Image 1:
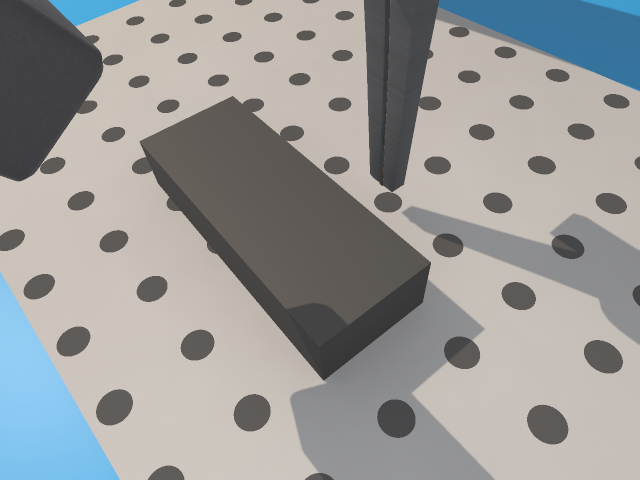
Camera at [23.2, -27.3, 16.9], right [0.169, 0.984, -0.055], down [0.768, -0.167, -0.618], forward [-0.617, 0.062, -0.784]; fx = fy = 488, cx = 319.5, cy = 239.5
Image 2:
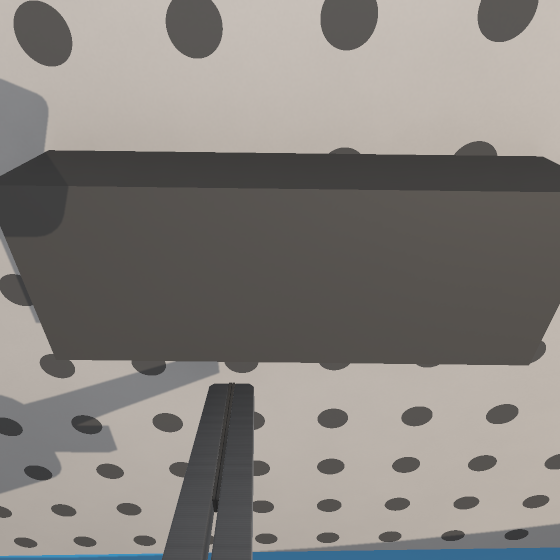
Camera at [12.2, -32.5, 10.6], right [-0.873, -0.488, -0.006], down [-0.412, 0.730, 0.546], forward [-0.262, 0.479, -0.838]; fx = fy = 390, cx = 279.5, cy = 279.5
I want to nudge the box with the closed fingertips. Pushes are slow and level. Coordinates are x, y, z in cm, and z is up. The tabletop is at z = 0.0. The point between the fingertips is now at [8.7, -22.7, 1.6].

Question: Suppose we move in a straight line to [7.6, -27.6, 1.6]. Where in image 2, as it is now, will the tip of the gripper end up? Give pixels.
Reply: [341, 298]

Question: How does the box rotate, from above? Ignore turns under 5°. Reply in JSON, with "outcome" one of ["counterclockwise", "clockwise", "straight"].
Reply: {"outcome": "counterclockwise"}
